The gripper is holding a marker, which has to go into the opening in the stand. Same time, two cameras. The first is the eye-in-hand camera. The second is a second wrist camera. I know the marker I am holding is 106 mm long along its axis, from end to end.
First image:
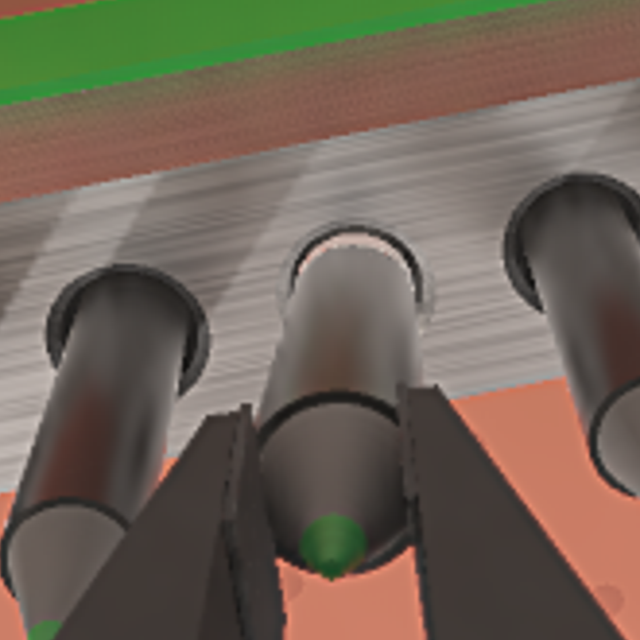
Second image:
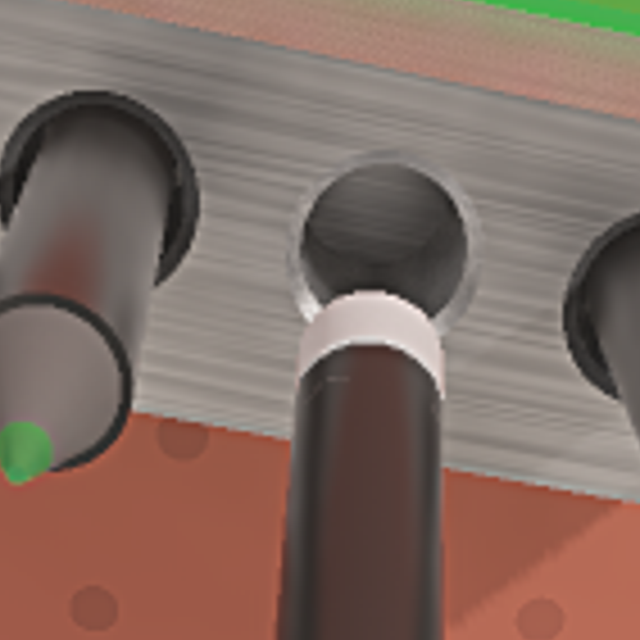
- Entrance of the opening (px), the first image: (356, 293)
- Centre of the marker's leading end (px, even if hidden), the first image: (355, 291)
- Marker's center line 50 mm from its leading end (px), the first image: (347, 379)
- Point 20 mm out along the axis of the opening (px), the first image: (360, 353)
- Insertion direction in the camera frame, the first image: [-0.14, -0.39, 0.91]
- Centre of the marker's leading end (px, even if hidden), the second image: (370, 354)
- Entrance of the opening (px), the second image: (384, 255)
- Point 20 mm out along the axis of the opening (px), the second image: (392, 313)
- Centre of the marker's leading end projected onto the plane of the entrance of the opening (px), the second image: (365, 310)
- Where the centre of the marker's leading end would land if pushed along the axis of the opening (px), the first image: (353, 250)

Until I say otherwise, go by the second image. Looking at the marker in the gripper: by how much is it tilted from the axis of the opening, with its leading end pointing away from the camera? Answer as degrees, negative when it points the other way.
-11

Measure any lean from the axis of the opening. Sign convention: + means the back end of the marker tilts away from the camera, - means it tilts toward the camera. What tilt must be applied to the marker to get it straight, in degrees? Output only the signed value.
-11

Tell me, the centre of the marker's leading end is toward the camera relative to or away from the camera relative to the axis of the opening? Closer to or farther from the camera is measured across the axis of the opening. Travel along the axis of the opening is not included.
Away

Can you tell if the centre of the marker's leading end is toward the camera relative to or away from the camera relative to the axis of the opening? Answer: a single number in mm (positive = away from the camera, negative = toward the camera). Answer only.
5.3

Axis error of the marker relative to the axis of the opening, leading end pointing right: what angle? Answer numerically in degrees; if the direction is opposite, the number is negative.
4

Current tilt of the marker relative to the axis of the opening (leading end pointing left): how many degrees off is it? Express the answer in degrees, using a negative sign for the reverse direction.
-4

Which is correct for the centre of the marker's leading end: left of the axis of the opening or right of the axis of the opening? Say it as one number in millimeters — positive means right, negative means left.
-2.6

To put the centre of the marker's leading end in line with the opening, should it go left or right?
Right

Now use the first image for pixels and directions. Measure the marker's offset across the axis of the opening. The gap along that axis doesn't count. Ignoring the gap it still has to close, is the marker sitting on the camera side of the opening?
Yes

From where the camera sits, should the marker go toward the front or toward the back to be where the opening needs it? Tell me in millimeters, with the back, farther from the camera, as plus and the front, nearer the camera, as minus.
+5.9 mm

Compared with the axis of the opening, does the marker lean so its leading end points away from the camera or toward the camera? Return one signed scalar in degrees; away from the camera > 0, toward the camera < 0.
11

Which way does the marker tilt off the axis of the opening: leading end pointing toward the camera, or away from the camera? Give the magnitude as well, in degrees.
Away, 11°

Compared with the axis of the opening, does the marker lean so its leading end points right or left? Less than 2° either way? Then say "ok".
ok
